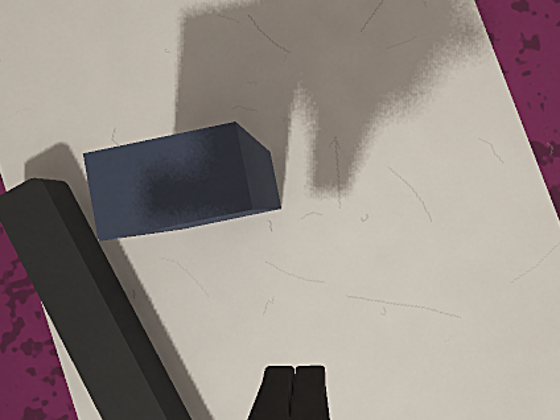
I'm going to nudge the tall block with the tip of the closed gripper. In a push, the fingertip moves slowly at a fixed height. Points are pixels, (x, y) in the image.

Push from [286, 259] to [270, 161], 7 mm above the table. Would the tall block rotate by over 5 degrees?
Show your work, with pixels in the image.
In the image, it goes mostly up.
The center of mass is at [202, 186]. Projected to the push's height, it's at [222, 189].
The push's line passes right of the center of mass.
Pushing up, right of the center of mass, turns it counterclockwise.
Answer: Yes.
